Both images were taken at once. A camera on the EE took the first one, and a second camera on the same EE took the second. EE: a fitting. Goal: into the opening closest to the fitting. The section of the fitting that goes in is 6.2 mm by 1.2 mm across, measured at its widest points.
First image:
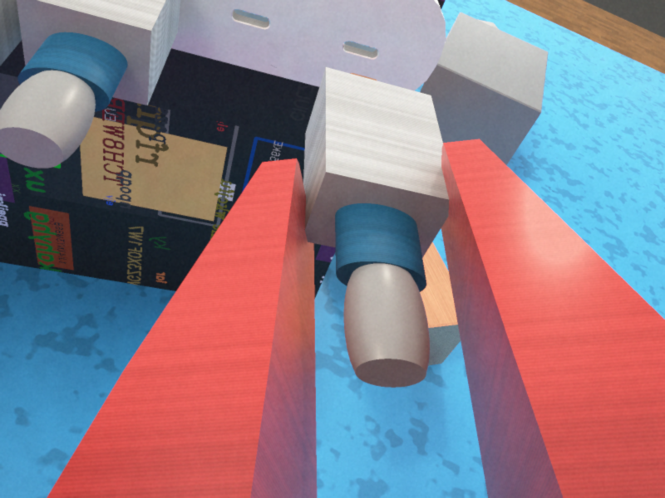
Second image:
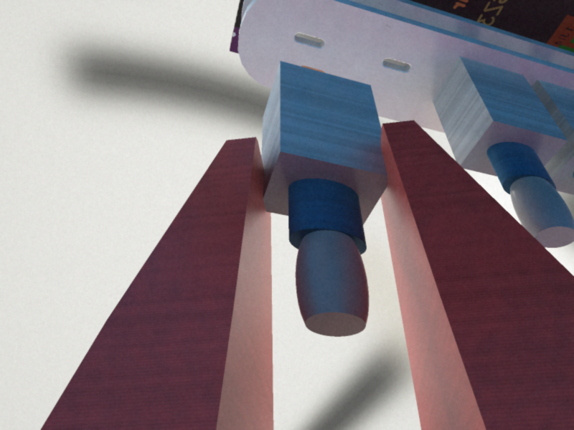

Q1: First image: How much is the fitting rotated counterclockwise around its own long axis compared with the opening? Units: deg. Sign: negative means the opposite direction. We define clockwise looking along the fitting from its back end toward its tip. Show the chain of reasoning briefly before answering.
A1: Across its tip, its midline runs from (349, 74) to (376, 82)
Matched to the opening, that would run from (349, 74) to (376, 82)
So it's rolled about 0°
Answer: 0

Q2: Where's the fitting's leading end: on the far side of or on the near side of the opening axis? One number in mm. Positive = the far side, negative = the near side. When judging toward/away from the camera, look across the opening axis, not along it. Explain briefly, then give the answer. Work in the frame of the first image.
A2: The first image: tip at (363, 78), opening at (360, 50)
The second image: tip at (312, 70), opening at (309, 40)
Let g be the gap along the axis, d the offset away from the first image's camera, and s the offset to the right in the first image
s ≈ -0.1 mm
In the first image it looks 4.8 mm out along the axis: 0.45 g + 0.89 d = 4.8
In the second image it looks 5.8 mm out along the axis: 0.45 g - 0.9 d + 0.01 s = 5.8
Solving: g = 11.8 mm, d = -0.6 mm
Answer: -0.6

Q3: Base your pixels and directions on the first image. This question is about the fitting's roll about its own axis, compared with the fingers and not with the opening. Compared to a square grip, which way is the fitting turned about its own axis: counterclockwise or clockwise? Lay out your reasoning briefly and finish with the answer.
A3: Across its tip, its midline runs from (349, 74) to (376, 82)
Square in the fingers, that would run from (349, 80) to (377, 76)
So it's rolled about 24° clockwise
Answer: Clockwise

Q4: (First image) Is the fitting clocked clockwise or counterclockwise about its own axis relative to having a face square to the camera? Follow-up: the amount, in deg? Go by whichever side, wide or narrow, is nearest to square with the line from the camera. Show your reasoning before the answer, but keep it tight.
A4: Across its tip, its midline runs from (349, 74) to (376, 82)
Square to the camera, that would run from (349, 80) to (377, 76)
So it's rolled about 24° clockwise
Answer: Clockwise, 24 deg
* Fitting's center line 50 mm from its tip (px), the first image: (383, 294)
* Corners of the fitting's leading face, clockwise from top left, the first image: (350, 72), (377, 79), (375, 84), (348, 77)
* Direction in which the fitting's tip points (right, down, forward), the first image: [-0.01, -0.73, 0.68]
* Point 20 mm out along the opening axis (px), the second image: (313, 88)
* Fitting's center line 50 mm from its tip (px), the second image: (329, 256)
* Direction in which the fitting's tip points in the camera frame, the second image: [-0.01, -0.73, 0.68]
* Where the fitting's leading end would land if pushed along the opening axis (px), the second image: (310, 43)
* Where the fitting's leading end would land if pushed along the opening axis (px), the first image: (360, 47)
